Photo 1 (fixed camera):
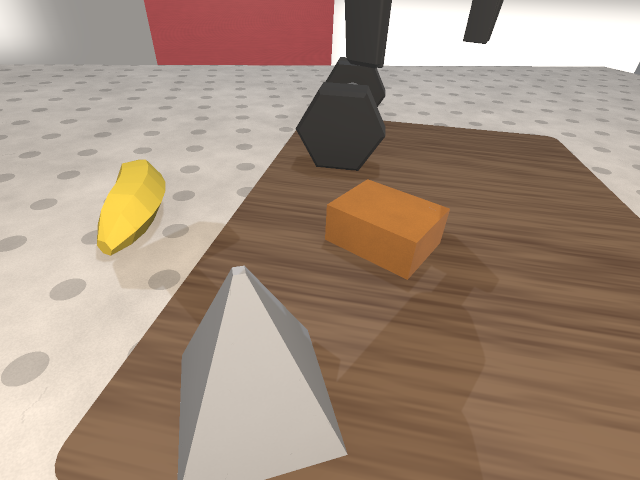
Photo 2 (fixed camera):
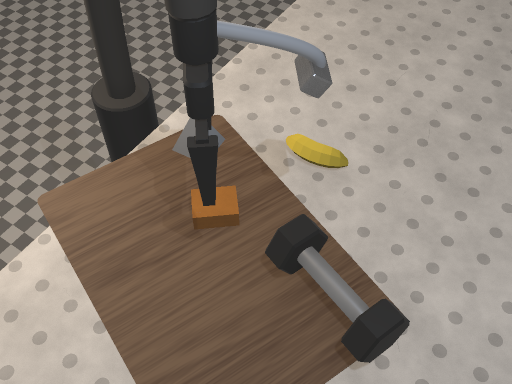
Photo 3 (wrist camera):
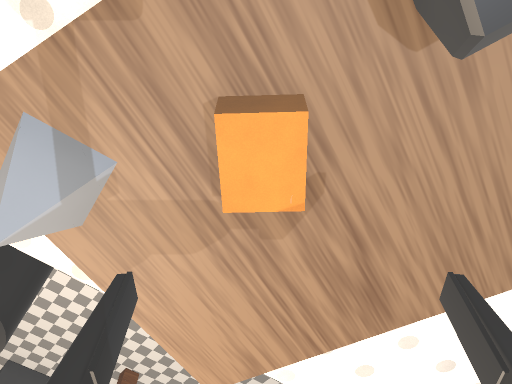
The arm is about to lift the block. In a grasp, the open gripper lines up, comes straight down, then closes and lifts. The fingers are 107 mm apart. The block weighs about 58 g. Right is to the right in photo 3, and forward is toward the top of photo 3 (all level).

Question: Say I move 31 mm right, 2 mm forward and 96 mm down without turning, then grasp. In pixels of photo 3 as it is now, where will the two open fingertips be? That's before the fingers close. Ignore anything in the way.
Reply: (237, 155) and (434, 155)

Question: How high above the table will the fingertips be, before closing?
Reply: 10 mm

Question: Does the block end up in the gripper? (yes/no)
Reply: no

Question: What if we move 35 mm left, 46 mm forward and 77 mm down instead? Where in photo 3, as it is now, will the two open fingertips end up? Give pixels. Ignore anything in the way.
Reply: (85, 86) and (323, 85)
